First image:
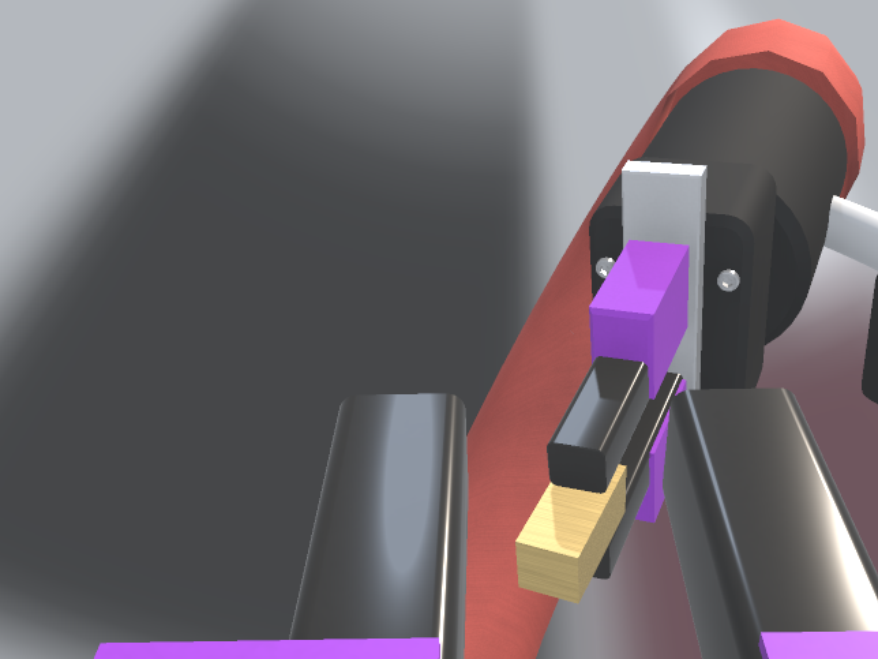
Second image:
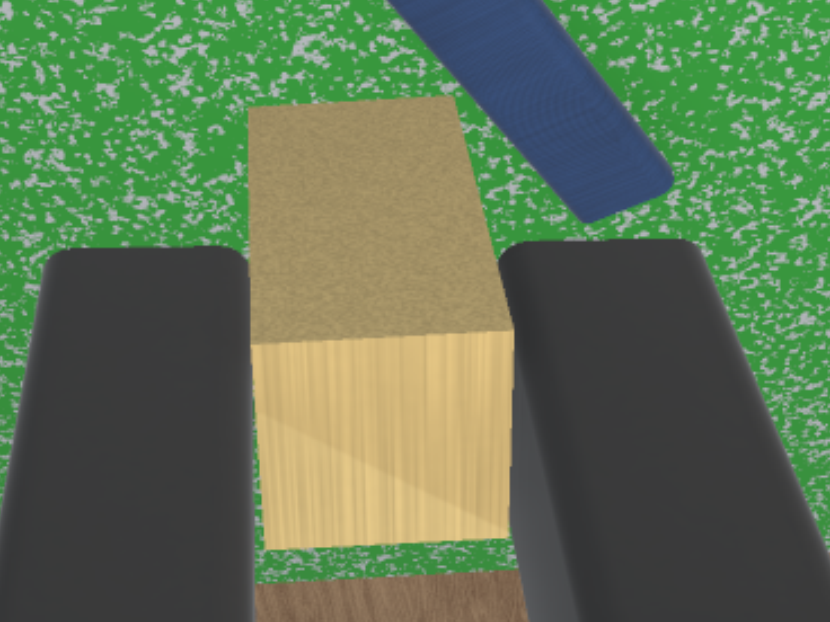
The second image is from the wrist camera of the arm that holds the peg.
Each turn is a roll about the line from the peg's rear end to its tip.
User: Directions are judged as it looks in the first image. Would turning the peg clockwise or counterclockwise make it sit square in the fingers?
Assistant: counterclockwise
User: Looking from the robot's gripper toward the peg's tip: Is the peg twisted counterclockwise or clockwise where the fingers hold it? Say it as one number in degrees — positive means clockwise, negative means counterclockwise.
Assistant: -2
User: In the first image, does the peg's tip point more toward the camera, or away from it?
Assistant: toward
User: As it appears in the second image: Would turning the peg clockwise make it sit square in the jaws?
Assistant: yes
